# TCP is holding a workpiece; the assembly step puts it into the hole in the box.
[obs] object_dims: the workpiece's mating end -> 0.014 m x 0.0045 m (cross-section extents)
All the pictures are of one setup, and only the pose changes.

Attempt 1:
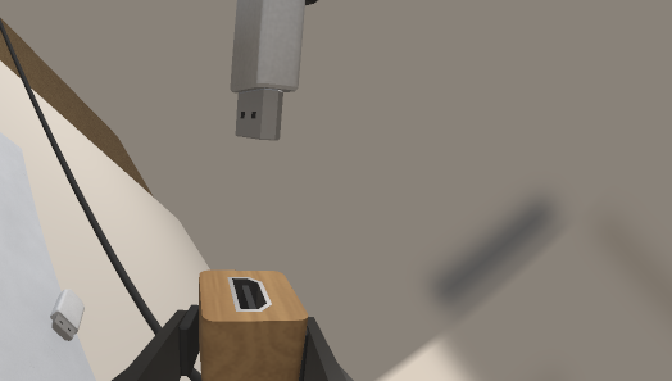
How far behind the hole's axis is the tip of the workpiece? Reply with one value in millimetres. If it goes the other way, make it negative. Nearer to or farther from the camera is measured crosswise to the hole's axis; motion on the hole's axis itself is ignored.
+4.2
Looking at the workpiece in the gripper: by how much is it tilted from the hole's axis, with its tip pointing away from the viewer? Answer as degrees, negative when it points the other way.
+1
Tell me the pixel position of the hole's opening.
(249, 292)
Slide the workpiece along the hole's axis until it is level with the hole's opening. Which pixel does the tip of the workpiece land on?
(246, 284)
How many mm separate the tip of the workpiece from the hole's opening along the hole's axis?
29.7 mm

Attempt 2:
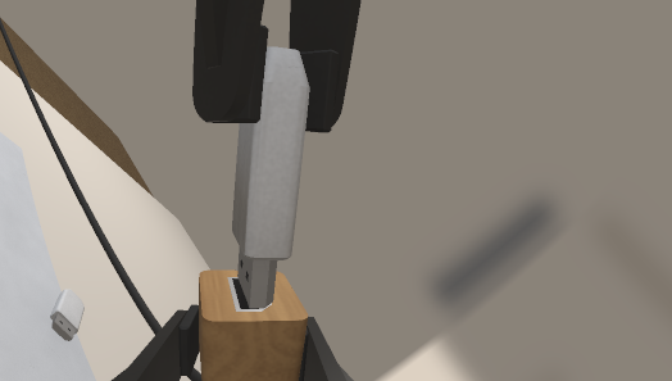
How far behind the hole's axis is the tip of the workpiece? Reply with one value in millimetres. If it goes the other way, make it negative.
-5.5
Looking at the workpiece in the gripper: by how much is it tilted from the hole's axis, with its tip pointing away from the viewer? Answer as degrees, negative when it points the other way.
0
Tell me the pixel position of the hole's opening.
(249, 292)
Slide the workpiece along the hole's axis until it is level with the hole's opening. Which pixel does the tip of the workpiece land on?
(254, 305)
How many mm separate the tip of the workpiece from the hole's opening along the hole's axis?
2.7 mm

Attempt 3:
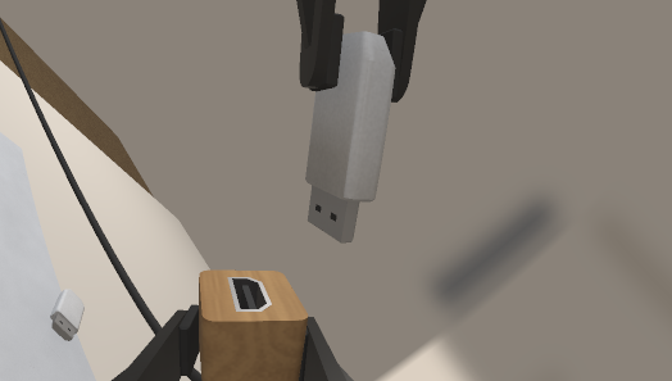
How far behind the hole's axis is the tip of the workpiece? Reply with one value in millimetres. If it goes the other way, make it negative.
+11.4
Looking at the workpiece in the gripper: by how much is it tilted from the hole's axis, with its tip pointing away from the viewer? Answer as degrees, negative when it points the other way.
+4
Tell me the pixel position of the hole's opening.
(249, 292)
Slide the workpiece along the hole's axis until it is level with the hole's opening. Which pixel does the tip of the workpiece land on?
(324, 280)
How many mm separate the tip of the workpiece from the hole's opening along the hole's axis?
11.5 mm

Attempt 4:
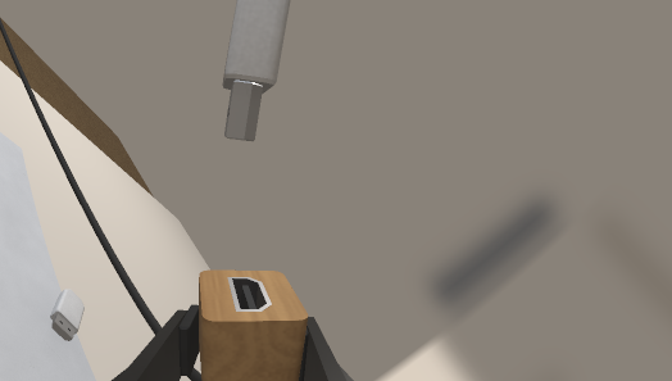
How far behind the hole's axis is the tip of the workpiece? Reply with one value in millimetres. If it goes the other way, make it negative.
-4.4
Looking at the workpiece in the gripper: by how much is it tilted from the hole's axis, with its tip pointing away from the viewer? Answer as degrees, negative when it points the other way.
0
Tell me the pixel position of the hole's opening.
(249, 292)
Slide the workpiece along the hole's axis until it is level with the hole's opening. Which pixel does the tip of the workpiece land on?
(228, 301)
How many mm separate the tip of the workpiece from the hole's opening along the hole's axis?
29.5 mm

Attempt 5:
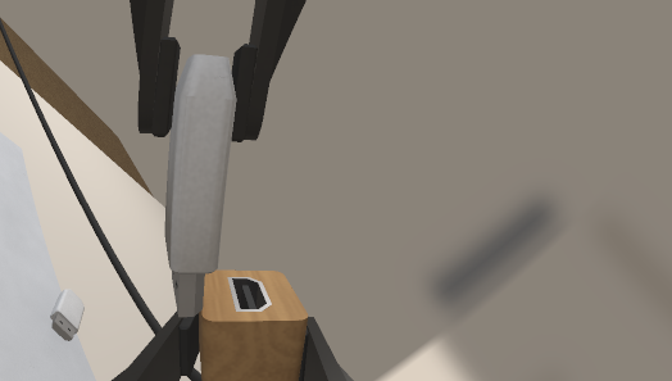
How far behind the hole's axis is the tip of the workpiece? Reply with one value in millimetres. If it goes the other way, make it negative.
-4.7
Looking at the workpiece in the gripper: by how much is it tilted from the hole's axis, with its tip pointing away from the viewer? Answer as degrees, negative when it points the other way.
+6
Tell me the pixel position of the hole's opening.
(249, 292)
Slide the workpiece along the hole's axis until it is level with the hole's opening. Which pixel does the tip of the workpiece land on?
(186, 301)
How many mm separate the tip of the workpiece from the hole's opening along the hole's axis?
0.9 mm

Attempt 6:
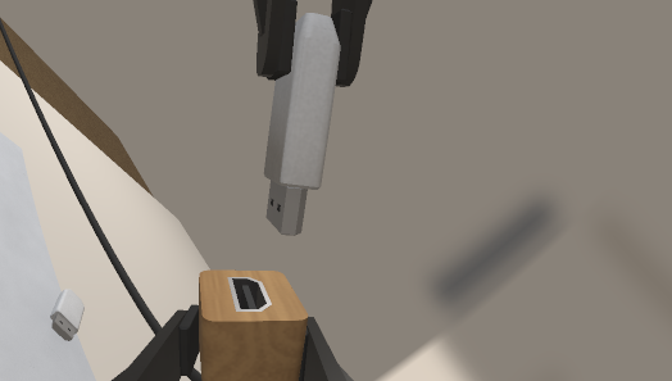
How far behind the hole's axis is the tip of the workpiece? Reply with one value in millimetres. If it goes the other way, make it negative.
+5.3
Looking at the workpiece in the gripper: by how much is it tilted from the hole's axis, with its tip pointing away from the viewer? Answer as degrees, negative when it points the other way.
-1
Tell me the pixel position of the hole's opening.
(249, 292)
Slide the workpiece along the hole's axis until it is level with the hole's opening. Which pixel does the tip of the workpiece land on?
(277, 285)
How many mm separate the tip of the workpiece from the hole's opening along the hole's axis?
12.6 mm
